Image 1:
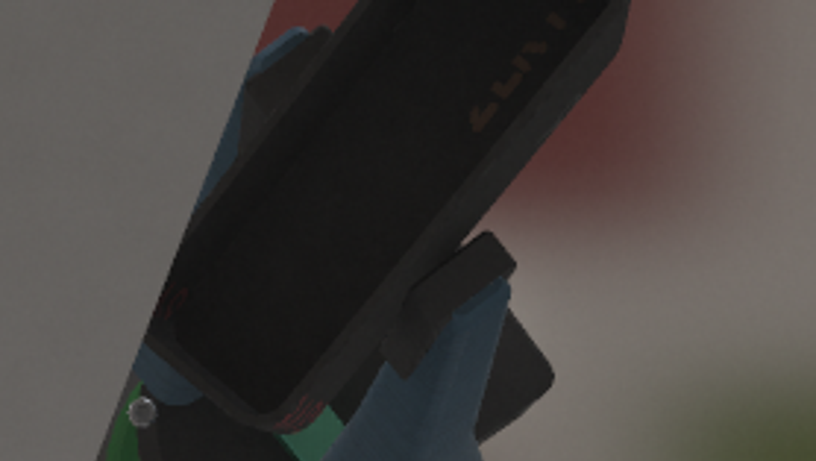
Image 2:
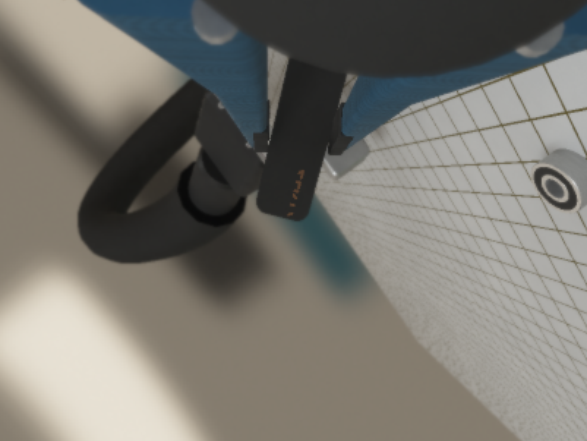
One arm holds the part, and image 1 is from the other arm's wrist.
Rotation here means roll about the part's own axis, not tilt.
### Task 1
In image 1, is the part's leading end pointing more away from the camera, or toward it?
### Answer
toward
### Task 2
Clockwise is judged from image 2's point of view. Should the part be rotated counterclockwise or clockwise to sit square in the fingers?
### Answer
counterclockwise
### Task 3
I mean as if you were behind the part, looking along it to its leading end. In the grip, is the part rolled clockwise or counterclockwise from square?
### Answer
clockwise
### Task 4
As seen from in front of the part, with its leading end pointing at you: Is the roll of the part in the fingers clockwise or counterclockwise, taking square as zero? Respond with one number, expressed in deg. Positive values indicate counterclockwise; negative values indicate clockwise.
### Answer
12
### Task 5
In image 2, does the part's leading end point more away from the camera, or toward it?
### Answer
away
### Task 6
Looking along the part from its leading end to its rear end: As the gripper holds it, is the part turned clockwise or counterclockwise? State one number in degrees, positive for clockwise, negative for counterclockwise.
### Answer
-12
